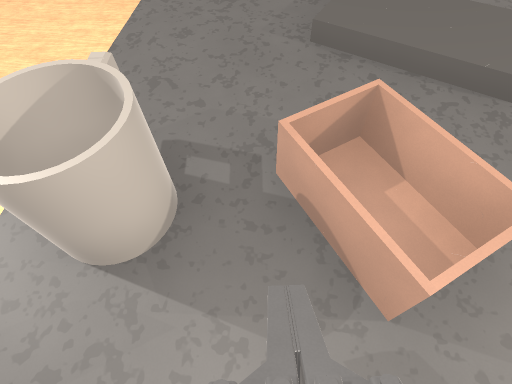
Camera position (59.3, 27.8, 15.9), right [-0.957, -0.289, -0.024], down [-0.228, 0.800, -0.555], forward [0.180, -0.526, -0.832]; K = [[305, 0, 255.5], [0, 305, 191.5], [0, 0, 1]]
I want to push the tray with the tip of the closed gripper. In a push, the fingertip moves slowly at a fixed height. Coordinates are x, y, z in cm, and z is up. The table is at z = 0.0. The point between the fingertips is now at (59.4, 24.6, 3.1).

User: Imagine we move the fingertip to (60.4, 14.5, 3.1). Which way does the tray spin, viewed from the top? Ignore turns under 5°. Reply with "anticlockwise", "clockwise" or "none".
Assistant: clockwise
